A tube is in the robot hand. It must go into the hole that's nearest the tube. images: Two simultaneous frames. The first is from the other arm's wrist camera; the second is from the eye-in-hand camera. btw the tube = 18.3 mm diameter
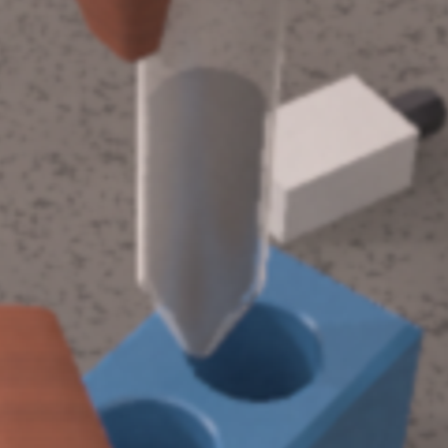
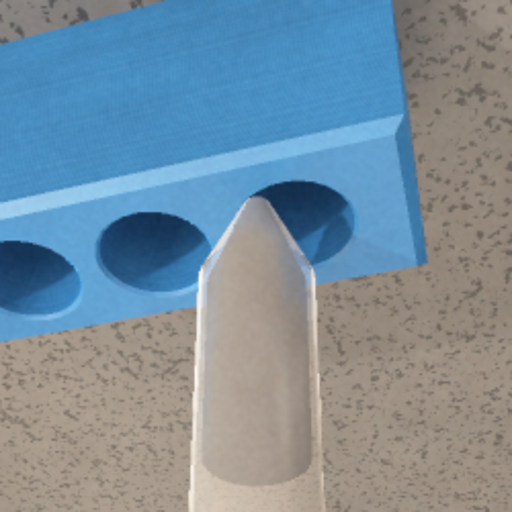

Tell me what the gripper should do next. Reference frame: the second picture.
Move the tube 6.6 mm to the right and 5.4 mm further from the camera. Then push it straight in.
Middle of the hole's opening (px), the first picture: [254, 348]
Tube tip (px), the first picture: [197, 345]
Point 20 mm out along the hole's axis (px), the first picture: [261, 257]
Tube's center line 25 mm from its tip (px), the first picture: [202, 231]
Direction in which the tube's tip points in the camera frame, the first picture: [0.11, 0.71, 0.69]
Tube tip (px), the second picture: [256, 207]
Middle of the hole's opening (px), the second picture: [296, 229]
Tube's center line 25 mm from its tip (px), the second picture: [256, 324]
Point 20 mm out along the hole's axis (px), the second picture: [298, 320]
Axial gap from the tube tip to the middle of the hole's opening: 0.1 mm
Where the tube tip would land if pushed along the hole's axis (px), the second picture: [256, 206]
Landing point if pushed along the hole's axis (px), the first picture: [197, 346]
